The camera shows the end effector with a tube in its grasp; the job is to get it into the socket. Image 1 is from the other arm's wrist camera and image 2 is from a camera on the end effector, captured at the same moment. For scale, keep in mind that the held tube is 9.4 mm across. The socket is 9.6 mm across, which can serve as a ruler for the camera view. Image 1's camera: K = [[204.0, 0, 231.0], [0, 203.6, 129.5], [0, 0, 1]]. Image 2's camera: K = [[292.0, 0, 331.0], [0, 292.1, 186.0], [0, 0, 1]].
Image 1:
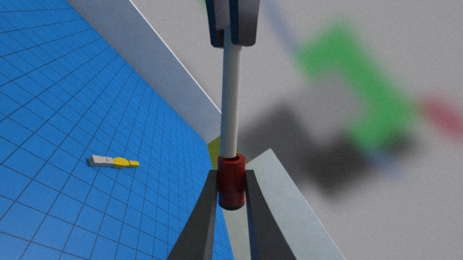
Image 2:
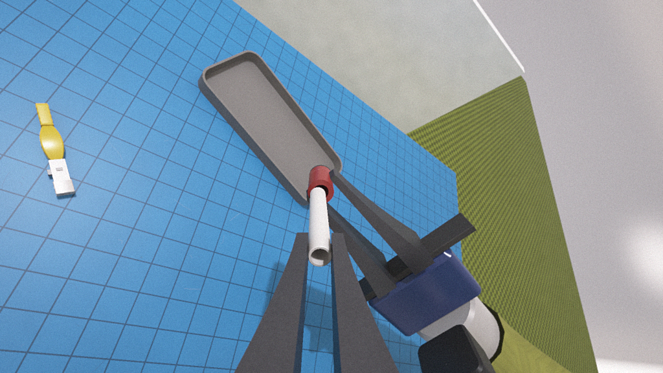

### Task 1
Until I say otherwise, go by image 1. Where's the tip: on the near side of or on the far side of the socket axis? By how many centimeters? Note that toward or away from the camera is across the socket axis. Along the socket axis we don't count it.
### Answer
Far side, 0.04 cm
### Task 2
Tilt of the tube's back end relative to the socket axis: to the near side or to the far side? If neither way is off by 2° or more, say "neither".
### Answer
neither
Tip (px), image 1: (227, 155)
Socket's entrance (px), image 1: (231, 157)
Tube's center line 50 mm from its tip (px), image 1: (232, 64)
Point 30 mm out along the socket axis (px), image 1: (231, 105)
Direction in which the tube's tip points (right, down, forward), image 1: [-0.05, 0.97, 0.22]
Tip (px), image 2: (317, 194)
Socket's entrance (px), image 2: (320, 192)
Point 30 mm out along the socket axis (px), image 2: (321, 214)
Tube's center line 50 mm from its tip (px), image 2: (319, 234)
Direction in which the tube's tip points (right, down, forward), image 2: [-0.06, -0.33, 0.94]
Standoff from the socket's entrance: 0.16 cm
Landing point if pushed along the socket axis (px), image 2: (317, 193)
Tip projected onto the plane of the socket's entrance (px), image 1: (227, 157)
